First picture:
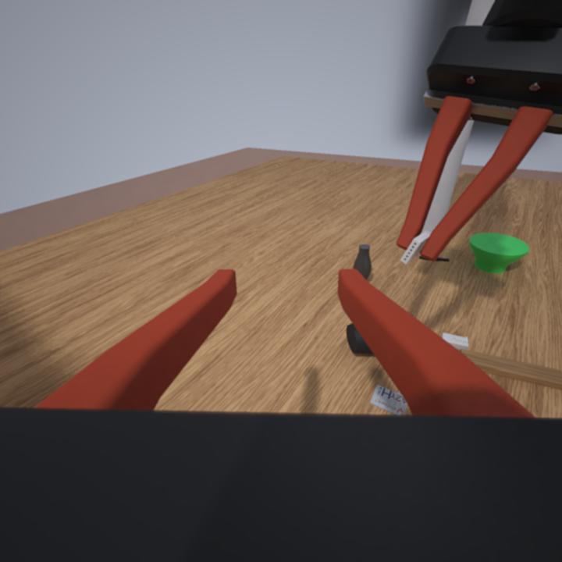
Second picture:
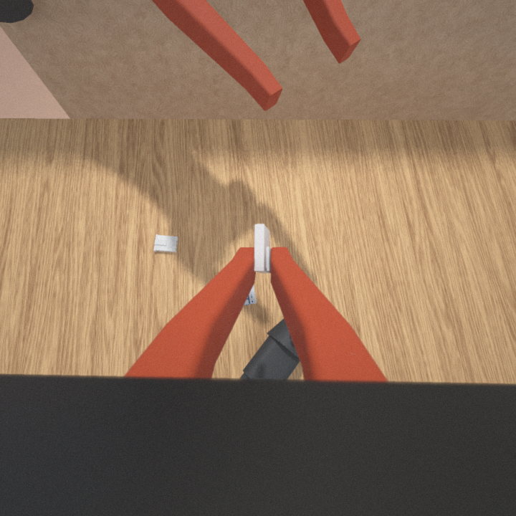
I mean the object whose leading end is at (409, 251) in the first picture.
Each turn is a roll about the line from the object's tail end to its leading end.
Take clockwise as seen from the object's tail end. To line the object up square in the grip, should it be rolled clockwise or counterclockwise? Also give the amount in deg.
10° clockwise
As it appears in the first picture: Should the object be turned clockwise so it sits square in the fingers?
No
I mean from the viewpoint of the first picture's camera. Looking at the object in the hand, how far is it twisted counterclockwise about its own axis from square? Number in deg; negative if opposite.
-10
